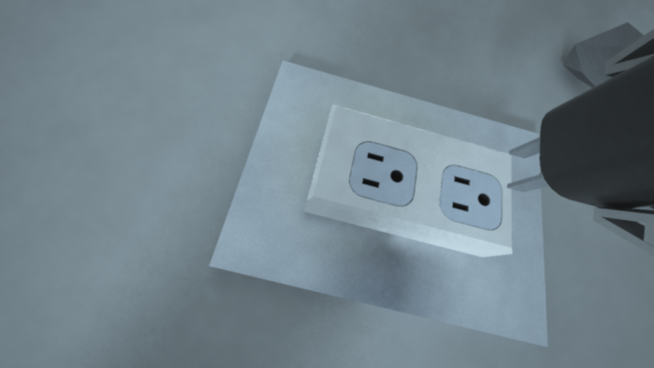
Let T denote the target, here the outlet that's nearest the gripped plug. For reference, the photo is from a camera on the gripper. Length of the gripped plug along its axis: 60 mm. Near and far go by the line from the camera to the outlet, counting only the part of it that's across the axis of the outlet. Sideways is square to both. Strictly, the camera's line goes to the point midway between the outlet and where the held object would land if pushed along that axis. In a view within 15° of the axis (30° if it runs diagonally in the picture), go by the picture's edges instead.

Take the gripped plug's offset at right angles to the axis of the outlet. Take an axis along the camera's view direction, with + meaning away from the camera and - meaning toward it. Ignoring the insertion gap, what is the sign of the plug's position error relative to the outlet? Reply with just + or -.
+
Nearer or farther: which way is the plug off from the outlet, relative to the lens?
Farther
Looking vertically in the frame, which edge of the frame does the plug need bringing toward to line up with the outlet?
The top edge
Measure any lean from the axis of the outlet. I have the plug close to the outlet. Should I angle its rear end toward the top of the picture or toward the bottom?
Top
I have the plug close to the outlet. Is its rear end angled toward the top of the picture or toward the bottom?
Bottom
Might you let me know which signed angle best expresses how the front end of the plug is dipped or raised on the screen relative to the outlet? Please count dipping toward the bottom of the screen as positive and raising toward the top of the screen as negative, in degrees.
-5°
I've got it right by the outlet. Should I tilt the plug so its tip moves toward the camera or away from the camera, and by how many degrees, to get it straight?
Tip toward the camera, 2°
